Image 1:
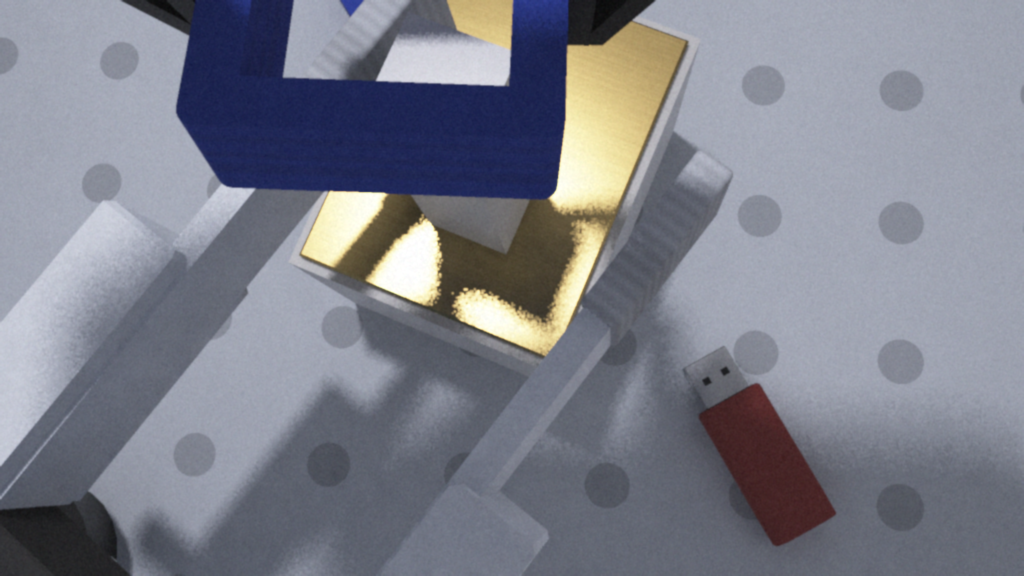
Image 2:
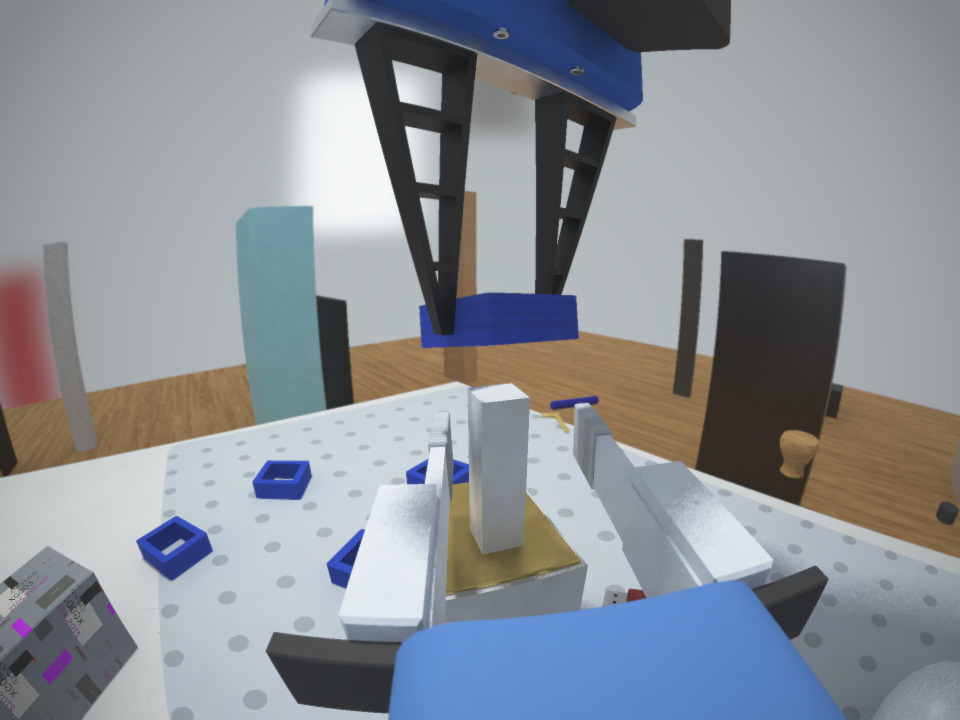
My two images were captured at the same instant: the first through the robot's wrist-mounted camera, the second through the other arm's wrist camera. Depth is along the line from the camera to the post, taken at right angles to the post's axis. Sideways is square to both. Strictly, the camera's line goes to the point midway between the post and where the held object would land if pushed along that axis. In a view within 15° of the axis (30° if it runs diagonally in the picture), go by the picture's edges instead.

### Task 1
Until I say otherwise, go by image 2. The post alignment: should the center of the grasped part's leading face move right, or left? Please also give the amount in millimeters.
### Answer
Left, 0.4 mm
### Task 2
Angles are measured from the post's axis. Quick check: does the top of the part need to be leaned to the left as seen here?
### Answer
No.
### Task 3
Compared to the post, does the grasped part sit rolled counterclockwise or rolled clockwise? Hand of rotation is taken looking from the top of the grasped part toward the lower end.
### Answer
Counterclockwise
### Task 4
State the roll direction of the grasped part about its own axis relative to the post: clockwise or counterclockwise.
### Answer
Counterclockwise
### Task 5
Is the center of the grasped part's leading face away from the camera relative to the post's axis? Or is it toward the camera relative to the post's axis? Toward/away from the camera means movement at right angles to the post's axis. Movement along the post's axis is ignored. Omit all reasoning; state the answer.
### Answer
Toward
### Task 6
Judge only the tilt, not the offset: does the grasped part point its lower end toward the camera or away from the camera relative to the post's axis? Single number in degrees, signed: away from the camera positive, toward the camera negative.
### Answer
-11
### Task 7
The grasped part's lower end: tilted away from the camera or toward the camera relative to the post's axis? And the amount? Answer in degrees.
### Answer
Toward, 11°
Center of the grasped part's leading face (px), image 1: [400, 49]
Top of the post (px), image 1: [438, 85]
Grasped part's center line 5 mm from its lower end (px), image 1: [395, 23]
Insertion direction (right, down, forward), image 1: [0.07, 0.16, 0.98]
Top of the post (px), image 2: [497, 392]
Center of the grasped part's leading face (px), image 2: [499, 343]
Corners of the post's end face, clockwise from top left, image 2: [467, 387], [511, 383], [529, 397], [481, 403]
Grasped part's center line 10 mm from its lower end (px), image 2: [497, 313]
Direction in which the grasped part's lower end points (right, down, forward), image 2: [0.06, 1.00, 0.06]
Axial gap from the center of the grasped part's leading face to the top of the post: 18.1 mm
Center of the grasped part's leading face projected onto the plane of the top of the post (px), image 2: [498, 395]
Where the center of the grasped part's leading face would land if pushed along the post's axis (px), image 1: [425, 103]
